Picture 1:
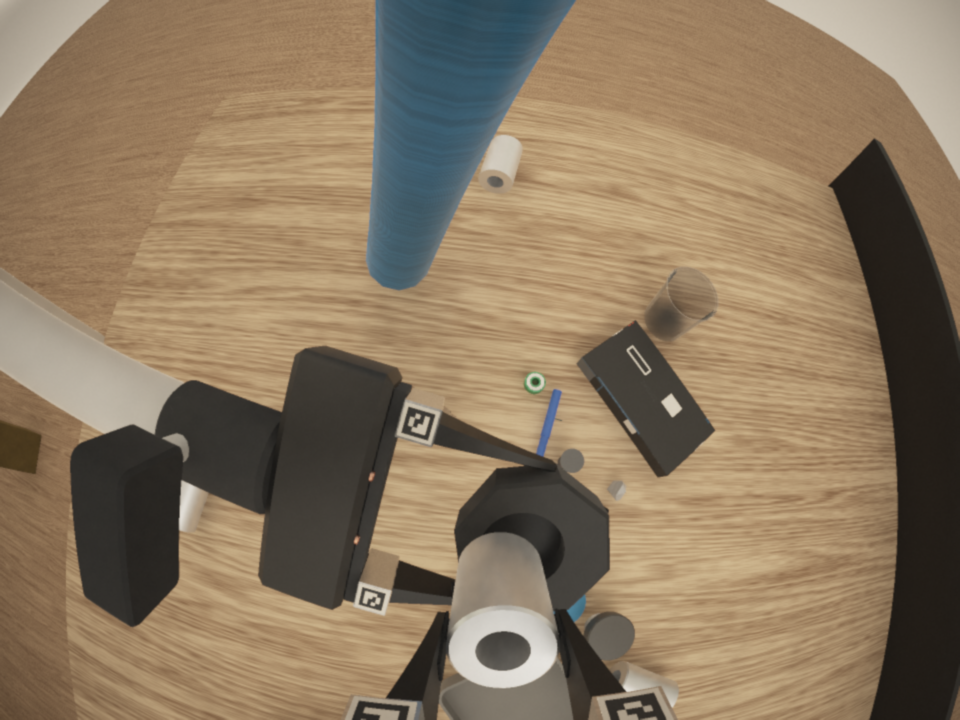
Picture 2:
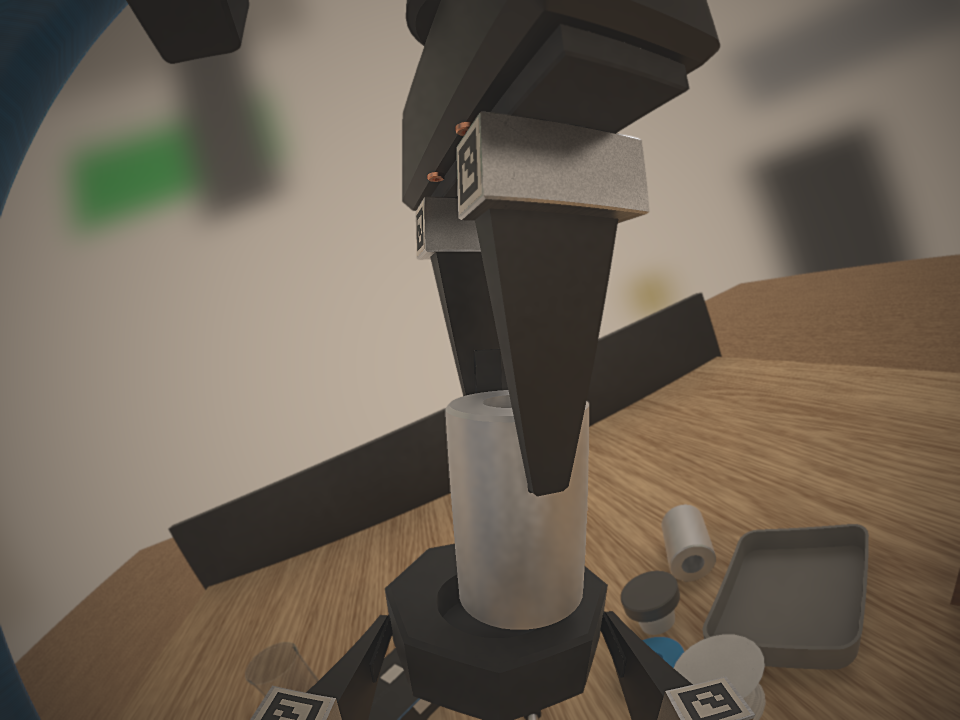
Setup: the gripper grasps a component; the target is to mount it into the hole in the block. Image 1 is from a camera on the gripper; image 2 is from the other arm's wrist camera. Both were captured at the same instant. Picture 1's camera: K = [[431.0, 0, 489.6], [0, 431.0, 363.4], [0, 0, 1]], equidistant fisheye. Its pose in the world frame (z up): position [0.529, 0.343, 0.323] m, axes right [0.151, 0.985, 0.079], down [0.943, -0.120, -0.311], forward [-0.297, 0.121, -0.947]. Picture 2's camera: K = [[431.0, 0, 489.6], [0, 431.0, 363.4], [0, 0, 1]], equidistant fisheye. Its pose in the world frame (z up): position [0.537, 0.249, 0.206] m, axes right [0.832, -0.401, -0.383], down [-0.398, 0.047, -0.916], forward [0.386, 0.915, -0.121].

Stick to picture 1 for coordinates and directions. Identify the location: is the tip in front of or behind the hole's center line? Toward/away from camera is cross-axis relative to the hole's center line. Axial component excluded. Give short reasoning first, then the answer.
Picture 1: tip at [499, 569], hole at [521, 551]
Picture 2: tip at [521, 590], hole at [497, 598]
Let g be the gap along the axis, d the offset away from picture 1's camera, and s the offset to the right in picture 1
s ≈ -10.4 mm
In picture 1 it looks 7.4 mm out along the axis: 0.47 g + 0.88 d + 0.05 s = 7.4
In picture 2 it looks 2.3 mm out along the axis: 0.78 g + 0.22 d + 0.58 s = 2.3
Solving: g = 9.6 mm, d = 3.9 mm
So: behind
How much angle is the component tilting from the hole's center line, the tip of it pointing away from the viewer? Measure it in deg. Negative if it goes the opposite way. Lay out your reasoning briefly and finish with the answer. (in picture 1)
If it were straight, the component would be seen about 30° from end-on
It's seen about 29° from end-on
Its back end leans 30 - 29 = 1° toward the viewer, so its tip points away from the viewer
So: 1
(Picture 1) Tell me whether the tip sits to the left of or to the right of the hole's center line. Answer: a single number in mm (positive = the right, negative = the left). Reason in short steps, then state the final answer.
Tip at [499, 569], hole at [521, 551]
Gap along the axis ≈ 9.6 mm
Pushed straight in, it lands at [500, 559]
Its miss has a component of 22.2 px to the left
Scale that way ≈ 2.13 px/mm
Offset = 22.2 / 2.13 = 10.4 mm
So: -10.4
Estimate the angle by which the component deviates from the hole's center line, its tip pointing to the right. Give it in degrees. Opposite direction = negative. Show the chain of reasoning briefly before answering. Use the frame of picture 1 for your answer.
Tip at [499, 569]
50 mm back along its center line: [502, 634]
If it were straight, that would be at [498, 636]
The difference has a component of 4.3 px to the right
At about 2.87 px/mm, that's 4.3 / 2.87 = 1.5 mm
Its back end leans asin(1.5 / 50) = 2° that way, so its tip points to the left
So: -2
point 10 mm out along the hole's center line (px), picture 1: [522, 561]
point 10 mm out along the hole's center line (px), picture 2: [497, 574]
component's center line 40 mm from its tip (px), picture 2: [518, 472]
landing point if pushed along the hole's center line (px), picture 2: [520, 613]
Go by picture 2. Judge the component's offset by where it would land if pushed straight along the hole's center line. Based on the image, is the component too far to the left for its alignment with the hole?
No
